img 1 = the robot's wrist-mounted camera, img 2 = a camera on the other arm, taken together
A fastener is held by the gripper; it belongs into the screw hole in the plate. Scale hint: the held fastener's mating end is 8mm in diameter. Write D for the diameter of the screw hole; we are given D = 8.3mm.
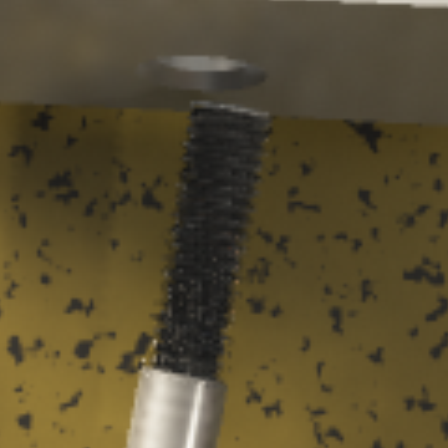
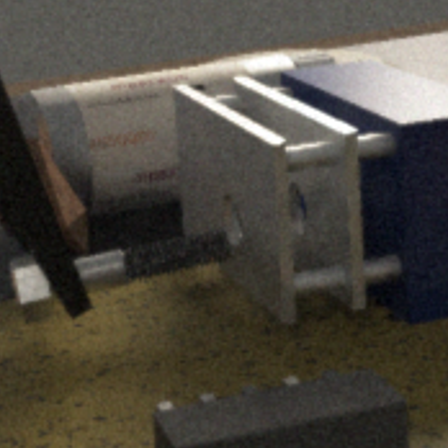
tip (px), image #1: [231, 110]
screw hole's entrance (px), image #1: [201, 74]
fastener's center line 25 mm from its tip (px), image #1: [181, 391]
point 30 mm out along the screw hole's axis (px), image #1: [185, 425]
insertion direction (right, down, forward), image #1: [0.05, -0.93, 0.35]
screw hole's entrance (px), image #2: [231, 219]
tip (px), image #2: [228, 243]
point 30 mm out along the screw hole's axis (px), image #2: [100, 241]
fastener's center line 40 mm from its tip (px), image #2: [49, 284]
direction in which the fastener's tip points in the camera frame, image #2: [0.97, -0.20, 0.15]
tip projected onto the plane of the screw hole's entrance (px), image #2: [237, 241]
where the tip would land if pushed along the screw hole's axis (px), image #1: [232, 88]

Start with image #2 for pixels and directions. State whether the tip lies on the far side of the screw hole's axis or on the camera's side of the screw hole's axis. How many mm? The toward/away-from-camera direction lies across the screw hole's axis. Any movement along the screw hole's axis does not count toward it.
camera's side, 1.5 mm

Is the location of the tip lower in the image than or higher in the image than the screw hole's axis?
lower

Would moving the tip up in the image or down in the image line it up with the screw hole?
up

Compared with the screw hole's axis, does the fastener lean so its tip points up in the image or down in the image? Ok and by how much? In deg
up, 3°

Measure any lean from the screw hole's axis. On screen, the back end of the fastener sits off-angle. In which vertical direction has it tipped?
Down

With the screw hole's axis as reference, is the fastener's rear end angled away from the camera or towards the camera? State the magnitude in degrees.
away, 9°
